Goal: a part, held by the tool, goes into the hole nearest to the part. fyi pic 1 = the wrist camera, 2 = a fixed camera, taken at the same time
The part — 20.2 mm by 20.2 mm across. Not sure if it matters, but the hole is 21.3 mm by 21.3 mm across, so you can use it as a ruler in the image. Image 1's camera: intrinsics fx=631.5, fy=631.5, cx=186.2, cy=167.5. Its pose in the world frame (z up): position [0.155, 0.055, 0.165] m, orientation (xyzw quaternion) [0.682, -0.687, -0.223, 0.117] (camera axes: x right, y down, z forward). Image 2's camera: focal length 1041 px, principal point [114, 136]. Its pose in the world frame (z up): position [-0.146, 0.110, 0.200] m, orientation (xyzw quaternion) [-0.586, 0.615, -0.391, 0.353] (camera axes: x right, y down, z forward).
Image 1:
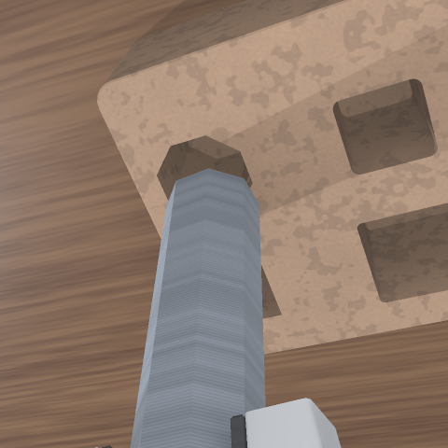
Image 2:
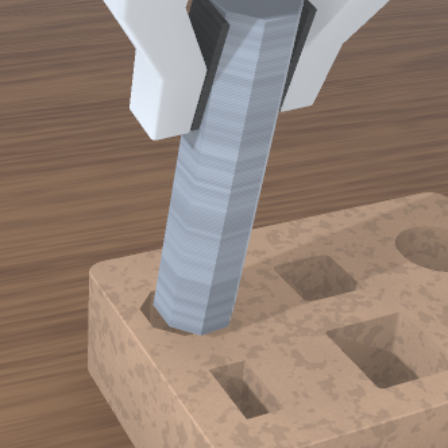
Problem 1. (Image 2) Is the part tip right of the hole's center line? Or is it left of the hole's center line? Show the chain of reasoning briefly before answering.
Leading end at [193, 306], hole at [182, 309]
Gap along the axis ≈ 4.2 mm
Pushed straight in, it lands at [193, 319]
Its miss has a component of 11.3 px right
Scale that way ≈ 3.76 px/mm
Offset = 11.3 / 3.76 = 3.0 mm
Answer: Right

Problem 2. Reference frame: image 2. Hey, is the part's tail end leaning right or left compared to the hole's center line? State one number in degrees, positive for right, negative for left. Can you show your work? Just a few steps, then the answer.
Leading end at [193, 306]
50 mm back along its center line: [224, 152]
If it were straight, that would be at [205, 135]
The difference has a component of 19.0 px right
At about 4.2 px/mm, that's 19.0 / 4.2 = 4.5 mm
Its tail end leans asin(4.5 / 50) = 5° that way, so its leading end points left
Answer: 5

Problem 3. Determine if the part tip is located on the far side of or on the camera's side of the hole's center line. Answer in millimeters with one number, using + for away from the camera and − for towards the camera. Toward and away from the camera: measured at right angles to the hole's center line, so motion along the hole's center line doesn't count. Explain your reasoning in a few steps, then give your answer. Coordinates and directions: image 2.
Image 2: leading end at [193, 306], hole at [182, 309]
Image 1: leading end at [212, 204], hole at [204, 179]
Let g be the gap along the axis, d the offset away from image 2's camera, and s the offset to the right in image 2
s ≈ 3.0 mm
In image 2 it looks 1.1 mm out along the axis: 0.81 g + 0.58 d = 1.1
In image 1 it looks 5.3 mm out along the axis: 0.5 g - 0.87 d - 0.07 s = 5.3
Solving: g = 4.2 mm, d = -3.9 mm
Answer: -3.9

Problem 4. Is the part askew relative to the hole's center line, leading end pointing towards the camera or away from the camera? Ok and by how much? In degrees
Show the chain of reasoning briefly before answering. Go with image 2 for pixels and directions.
If it were straight, the part would be seen about 55° from end-on
It's seen about 47° from end-on
Its tail end leans 55 - 47 = 8° towards the camera, so its leading end points away from the camera
Answer: 8° away
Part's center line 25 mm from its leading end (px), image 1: [207, 283]
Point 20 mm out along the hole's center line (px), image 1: [192, 225]
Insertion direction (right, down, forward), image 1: [0.14, -0.47, 0.87]
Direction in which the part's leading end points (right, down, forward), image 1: [0.07, -0.60, 0.80]
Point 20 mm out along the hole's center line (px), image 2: [186, 246]
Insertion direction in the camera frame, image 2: [-0.02, 0.90, 0.44]
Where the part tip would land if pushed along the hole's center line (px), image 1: [214, 195]

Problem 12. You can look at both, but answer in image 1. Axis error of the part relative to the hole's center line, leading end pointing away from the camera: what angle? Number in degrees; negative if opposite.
-8

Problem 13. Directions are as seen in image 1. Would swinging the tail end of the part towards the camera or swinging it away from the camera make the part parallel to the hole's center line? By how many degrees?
8° towards
